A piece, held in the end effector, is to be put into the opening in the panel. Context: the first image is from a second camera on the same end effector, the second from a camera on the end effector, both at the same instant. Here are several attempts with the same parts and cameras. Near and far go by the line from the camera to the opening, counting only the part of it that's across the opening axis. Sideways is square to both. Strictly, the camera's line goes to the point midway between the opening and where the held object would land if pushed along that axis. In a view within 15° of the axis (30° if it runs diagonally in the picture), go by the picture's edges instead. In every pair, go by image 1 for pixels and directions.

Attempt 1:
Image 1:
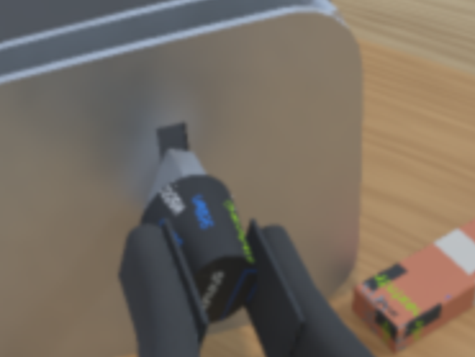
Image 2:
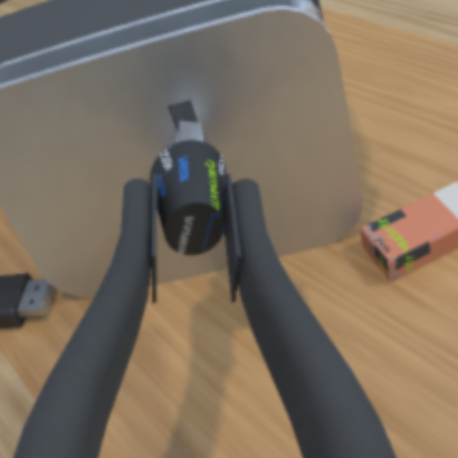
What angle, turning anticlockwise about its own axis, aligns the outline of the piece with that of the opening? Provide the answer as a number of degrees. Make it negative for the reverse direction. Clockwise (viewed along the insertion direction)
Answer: 26
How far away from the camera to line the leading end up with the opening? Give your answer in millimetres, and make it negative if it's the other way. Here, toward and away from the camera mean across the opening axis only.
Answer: -4.1
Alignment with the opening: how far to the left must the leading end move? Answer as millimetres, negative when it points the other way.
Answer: -3.7
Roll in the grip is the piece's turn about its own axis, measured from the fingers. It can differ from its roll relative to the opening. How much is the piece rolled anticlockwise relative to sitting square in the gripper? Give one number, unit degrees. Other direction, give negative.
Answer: -9

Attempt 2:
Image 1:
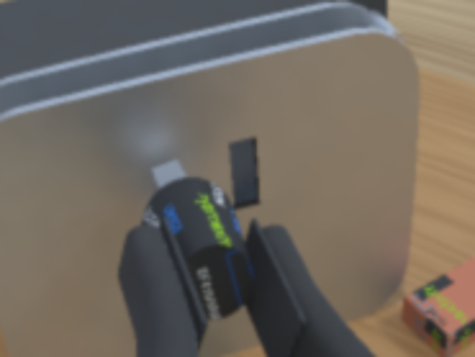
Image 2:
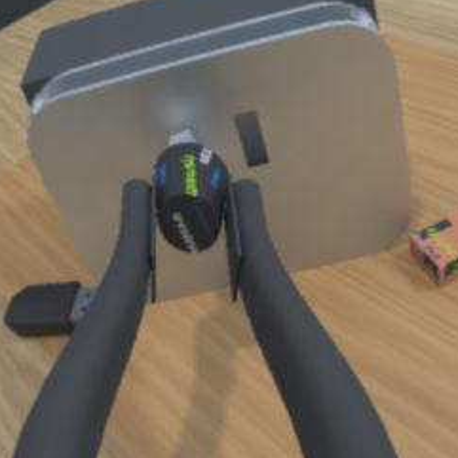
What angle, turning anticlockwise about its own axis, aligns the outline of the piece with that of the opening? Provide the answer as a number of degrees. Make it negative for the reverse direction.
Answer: -8
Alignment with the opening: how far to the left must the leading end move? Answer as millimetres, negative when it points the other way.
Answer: -15.9
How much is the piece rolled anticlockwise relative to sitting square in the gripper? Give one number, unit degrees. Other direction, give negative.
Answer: 25
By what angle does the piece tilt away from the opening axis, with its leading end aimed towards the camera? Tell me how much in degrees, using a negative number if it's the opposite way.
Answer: -9

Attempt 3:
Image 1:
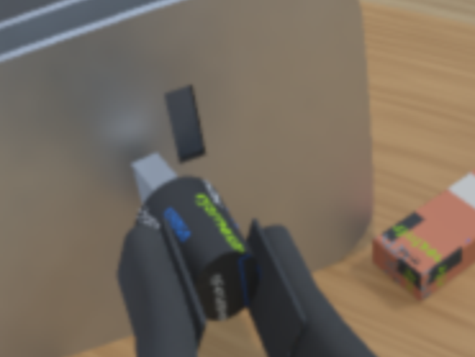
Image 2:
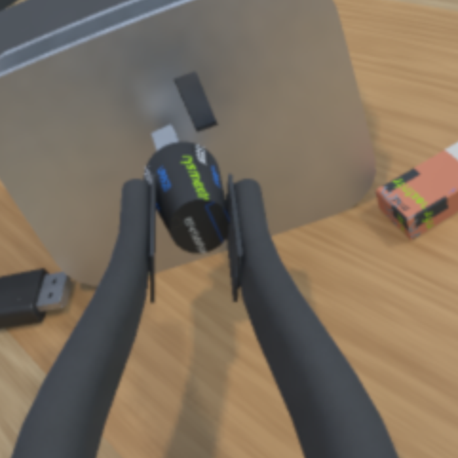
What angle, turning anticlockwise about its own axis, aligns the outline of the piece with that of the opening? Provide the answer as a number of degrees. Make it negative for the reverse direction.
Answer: 0
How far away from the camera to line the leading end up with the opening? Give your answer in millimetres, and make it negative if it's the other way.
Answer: -7.3
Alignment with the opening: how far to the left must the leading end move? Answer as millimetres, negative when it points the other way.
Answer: -12.9
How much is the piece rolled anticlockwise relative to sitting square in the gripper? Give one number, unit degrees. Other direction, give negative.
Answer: 22

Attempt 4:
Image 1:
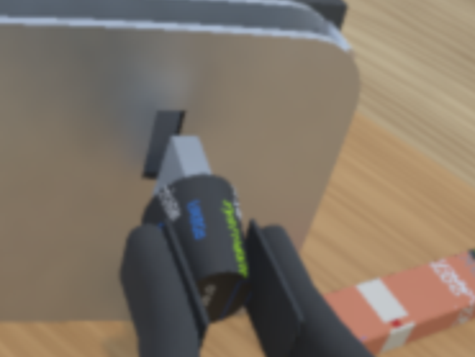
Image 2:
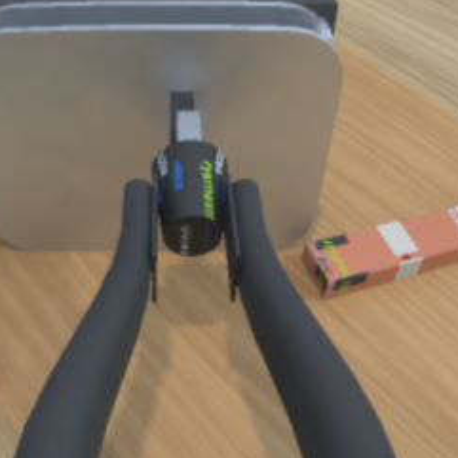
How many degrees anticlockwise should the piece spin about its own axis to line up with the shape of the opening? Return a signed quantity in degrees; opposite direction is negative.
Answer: 0
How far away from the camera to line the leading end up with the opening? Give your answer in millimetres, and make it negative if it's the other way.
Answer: -1.7
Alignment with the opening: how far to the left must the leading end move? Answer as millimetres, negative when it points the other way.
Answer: 0.6
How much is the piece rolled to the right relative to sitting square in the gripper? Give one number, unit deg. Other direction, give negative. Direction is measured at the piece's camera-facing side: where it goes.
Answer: 0
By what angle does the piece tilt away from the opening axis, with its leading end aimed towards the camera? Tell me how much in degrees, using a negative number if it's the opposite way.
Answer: 6

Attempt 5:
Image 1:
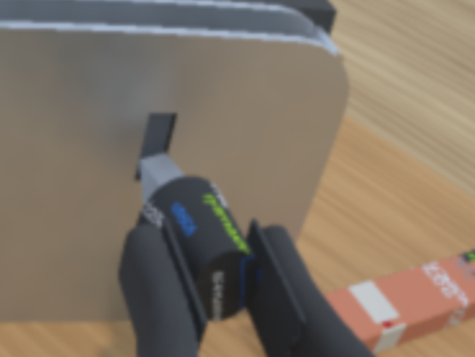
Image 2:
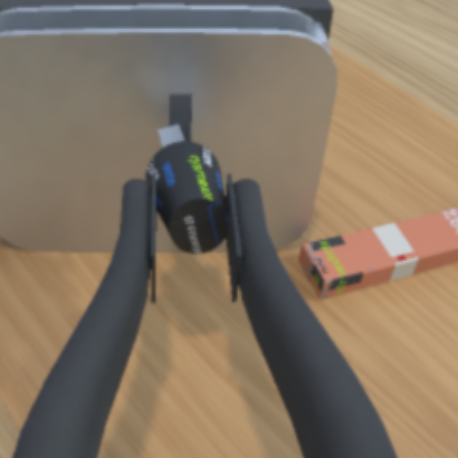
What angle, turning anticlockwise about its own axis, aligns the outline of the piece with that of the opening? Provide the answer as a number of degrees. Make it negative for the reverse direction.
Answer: -13
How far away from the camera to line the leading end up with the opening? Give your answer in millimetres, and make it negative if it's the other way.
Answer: -3.2
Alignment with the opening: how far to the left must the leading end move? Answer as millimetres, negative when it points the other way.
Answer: -3.4
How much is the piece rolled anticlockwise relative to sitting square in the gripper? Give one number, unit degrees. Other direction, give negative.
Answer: 13
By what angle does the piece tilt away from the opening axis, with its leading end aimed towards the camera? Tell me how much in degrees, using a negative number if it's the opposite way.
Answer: -4
